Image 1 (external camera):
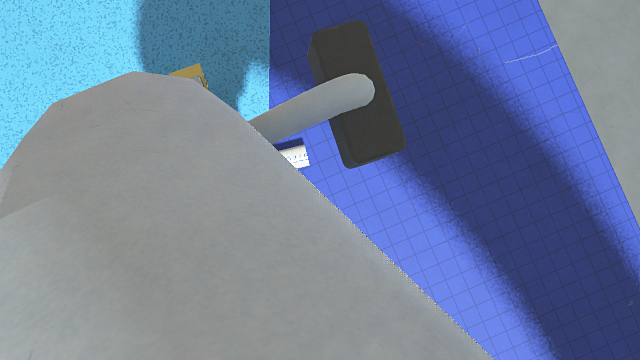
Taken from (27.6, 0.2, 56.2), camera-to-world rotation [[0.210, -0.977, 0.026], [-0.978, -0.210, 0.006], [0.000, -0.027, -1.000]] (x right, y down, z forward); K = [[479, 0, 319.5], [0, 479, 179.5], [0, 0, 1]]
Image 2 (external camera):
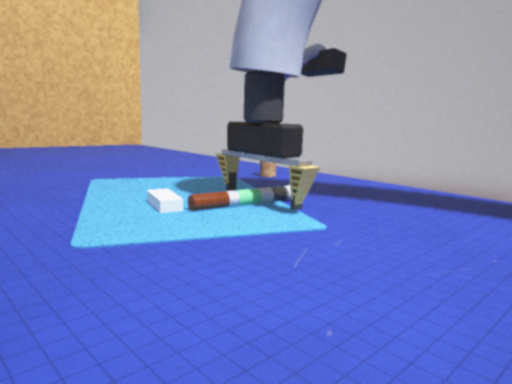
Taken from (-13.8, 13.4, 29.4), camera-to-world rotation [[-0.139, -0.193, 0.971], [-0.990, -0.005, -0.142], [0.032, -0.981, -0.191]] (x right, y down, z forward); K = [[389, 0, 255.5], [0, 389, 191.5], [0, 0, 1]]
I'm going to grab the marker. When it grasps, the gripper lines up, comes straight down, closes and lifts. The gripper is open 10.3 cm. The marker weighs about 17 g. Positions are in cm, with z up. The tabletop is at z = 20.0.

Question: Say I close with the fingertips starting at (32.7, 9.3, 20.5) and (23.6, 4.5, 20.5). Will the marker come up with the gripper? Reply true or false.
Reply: true
